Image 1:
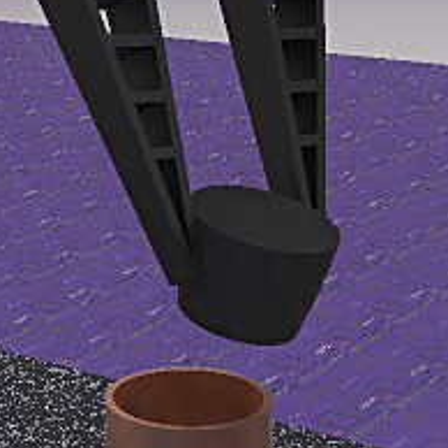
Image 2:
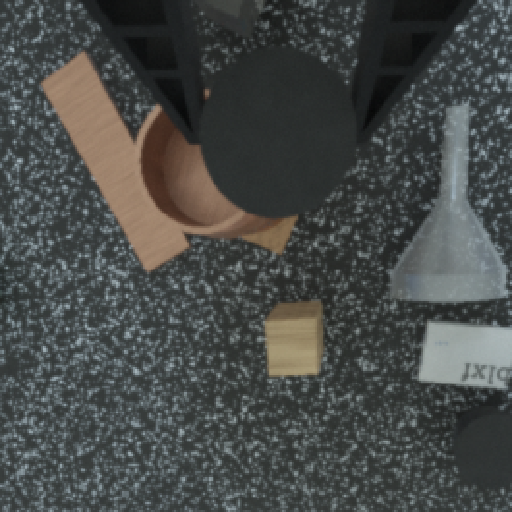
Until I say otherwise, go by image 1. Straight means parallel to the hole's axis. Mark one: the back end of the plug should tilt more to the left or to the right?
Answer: left
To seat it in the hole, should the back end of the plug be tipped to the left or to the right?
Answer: left
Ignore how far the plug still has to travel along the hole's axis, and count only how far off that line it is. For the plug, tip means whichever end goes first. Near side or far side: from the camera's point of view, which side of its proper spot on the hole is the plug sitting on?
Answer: Far side
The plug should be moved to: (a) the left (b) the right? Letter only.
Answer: a
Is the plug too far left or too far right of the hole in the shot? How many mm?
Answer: Right, 11.5 mm
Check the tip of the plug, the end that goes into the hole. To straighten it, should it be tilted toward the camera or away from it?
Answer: Toward the camera
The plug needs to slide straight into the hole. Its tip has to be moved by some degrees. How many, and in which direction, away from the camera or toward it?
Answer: 6 degrees, toward the camera.
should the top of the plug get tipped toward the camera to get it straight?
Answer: no
